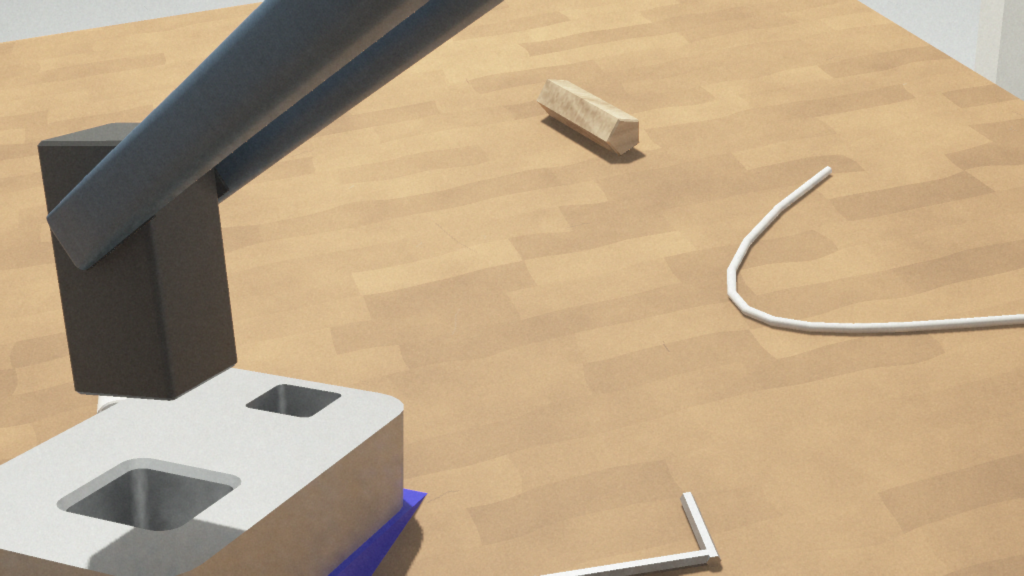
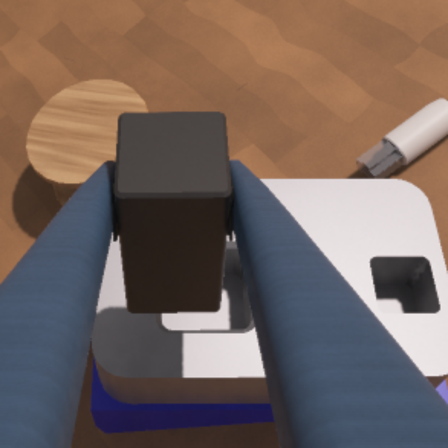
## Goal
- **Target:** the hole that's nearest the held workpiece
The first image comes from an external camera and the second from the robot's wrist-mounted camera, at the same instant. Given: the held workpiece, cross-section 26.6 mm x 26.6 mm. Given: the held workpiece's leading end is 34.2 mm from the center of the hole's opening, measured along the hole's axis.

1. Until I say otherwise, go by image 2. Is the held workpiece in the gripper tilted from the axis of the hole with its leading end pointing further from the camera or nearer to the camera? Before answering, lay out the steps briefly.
If it were straight, the held workpiece would be seen about 25° from end-on
It's seen about 31° from end-on
Its tail end leans 31 - 25 = 6° further from the camera, so its leading end points nearer to the camera
=> Nearer
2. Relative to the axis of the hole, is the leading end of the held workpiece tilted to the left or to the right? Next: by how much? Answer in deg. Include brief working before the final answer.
Leading end at [173, 273]
50 mm back along its center line: [172, 165]
If it were straight, that would be at [173, 182]
The difference has a component of 2.5 px to the left
At about 4.19 px/mm, that's 2.5 / 4.19 = 0.6 mm
Its tail end leans asin(0.6 / 50) = 1° that way, so its leading end points to the right
=> 1 deg right
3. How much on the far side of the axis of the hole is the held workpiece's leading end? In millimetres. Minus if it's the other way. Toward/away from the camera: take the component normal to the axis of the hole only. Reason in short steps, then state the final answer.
Image 2: leading end at [173, 273], hole at [205, 285]
Image 1: leading end at [158, 379], hole at [151, 492]
Let g be the gap along the axis, d the offset away from image 2's camera, and s the offset to the right in image 2
s ≈ -10.3 mm
In image 2 it looks 2.4 mm out along the axis: 0.41 g + 0.91 d + 0.05 s = 2.4
In image 1 it looks 24.7 mm out along the axis: 0.91 g + 0.26 d + 0.31 s = 24.7
Solving: g = 34.1 mm, d = -12.2 mm
=> -12.2
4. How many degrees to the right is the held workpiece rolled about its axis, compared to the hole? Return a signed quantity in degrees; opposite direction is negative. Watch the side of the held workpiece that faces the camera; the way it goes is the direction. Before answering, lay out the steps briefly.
Across its leading end, its midline runs from [131, 273] to [215, 273]
Matched to the hole, that would run from [131, 273] to [215, 273]
So it's rolled about 0°
=> 0
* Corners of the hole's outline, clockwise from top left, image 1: [58, 505], [136, 458], [239, 479], [167, 529]
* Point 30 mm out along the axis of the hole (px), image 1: [145, 374]
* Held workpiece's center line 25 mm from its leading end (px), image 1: [143, 270]
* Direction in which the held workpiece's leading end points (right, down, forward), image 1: [0.07, 0.97, 0.25]
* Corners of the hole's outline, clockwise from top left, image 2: [161, 246], [246, 245], [252, 327], [161, 327]
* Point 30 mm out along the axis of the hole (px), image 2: [209, 244]
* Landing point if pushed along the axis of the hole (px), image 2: [173, 317]
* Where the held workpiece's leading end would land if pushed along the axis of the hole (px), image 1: [164, 519]
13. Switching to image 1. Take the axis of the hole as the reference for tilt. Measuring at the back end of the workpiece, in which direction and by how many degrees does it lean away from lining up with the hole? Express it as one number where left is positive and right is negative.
+5°
